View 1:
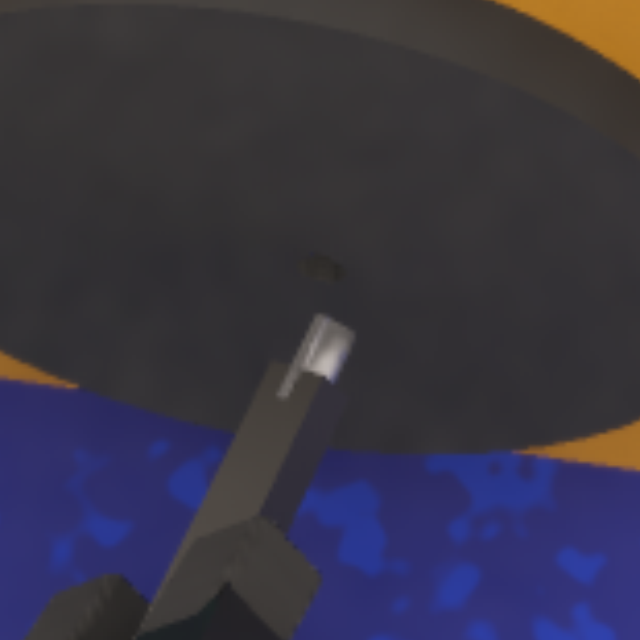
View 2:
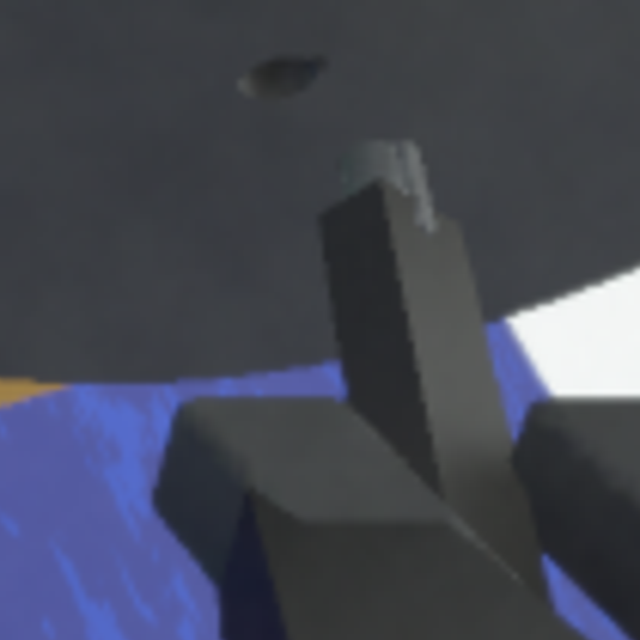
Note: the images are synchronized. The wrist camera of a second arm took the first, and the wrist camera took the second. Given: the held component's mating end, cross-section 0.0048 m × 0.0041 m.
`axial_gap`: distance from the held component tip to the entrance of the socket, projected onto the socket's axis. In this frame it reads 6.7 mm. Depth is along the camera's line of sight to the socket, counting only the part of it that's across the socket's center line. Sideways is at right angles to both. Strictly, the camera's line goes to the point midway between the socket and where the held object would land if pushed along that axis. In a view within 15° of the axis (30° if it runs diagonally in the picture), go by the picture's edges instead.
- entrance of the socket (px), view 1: (322, 270)
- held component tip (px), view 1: (335, 327)
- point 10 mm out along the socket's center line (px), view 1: (301, 369)
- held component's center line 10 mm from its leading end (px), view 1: (287, 429)
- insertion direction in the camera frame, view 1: [0.14, -0.80, 0.59]
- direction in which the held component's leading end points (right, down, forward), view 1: [0.39, -0.81, 0.44]
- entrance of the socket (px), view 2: (279, 78)
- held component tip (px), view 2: (376, 162)
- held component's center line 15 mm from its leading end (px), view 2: (410, 336)
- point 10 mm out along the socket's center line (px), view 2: (336, 199)
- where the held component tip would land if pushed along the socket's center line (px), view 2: (336, 82)
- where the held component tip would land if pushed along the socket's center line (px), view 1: (349, 260)
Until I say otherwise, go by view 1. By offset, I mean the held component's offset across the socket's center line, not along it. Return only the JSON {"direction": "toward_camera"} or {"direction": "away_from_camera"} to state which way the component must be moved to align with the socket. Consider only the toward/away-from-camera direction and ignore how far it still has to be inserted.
{"direction": "away_from_camera"}
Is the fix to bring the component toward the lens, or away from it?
Away from the lens, 3 mm.
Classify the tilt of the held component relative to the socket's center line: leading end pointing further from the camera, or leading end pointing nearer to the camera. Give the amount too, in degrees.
10° nearer
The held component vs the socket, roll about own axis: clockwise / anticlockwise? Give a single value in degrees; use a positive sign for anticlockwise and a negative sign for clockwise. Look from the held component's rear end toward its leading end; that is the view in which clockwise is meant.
25
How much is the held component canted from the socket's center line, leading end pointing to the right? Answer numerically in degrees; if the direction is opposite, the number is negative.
14
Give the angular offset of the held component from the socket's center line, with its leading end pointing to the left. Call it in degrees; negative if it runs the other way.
-14
